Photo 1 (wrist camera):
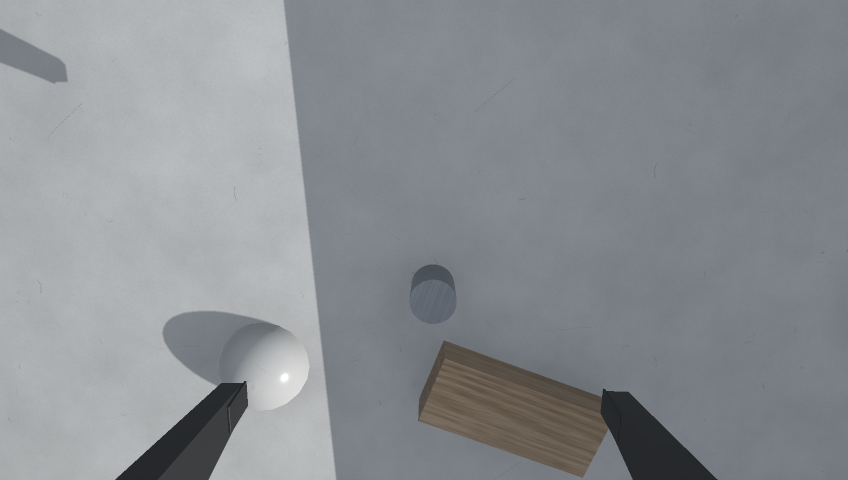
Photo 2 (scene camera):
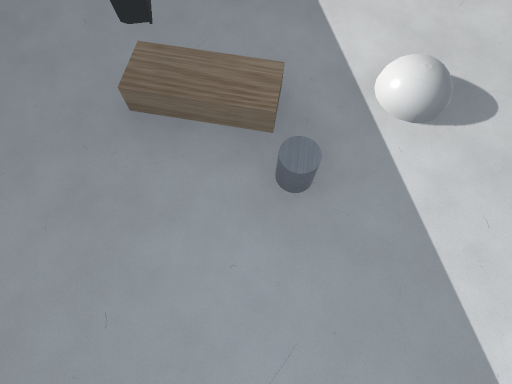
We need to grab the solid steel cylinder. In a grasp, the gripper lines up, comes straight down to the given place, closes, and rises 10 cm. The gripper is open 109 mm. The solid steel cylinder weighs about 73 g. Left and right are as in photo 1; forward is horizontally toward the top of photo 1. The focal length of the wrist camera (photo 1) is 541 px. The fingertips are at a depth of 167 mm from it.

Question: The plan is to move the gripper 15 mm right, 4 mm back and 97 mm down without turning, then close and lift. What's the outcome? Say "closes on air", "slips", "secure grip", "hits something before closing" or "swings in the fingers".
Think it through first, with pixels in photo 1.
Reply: Open fingertips: (344, 297) and (570, 301)
Their height above the table: 16 mm
Way in: clear.
The fingers overlap it by 8 mm from their tips.
Width at the pads: 21 mm
Once gripped, the pads press on it head-on.
Weight: about 73 g
Center of mass: (432, 293), 2 mm horizontally from the middle of where it's gripped
The pads can hold that.
Answer: secure grip
